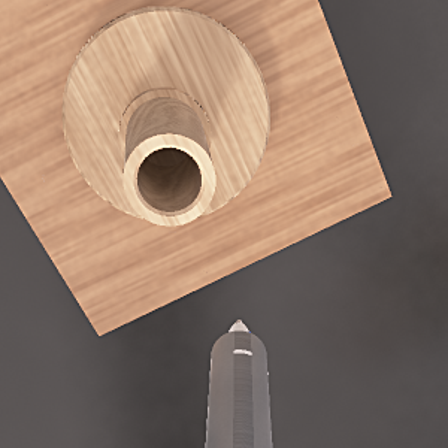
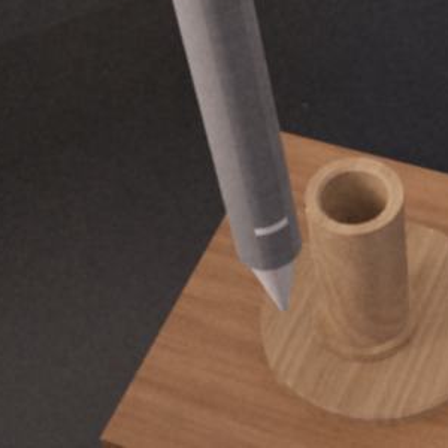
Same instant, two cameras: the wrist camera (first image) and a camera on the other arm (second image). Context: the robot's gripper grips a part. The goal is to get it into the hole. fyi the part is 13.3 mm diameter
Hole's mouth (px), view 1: (169, 181)
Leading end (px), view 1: (238, 322)
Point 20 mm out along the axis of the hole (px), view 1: (172, 205)
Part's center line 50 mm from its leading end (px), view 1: (238, 418)
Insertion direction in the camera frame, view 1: [-0.10, -0.51, 0.86]
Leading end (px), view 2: (284, 309)
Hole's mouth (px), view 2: (354, 194)
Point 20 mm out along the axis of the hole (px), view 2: (348, 137)
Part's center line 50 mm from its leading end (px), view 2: (245, 138)
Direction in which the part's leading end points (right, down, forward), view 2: [0.11, 0.76, 0.64]
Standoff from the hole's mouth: 0.0073 m
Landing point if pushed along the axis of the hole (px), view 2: (287, 329)
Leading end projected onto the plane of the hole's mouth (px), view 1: (236, 310)

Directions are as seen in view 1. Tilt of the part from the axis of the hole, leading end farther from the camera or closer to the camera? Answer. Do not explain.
Farther

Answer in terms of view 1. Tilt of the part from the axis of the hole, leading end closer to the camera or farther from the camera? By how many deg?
Farther, 2 deg

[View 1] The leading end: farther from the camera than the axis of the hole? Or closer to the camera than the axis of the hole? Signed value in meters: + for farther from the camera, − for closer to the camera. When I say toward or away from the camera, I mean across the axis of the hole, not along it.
0.0372

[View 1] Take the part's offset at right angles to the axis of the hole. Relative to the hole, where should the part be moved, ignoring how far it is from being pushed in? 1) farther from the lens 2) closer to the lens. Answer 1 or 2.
2

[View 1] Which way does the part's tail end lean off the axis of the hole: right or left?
Left

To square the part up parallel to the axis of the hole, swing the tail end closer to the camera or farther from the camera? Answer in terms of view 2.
Closer

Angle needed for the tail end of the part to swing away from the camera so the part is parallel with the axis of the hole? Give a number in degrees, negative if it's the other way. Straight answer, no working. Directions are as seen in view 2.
-5
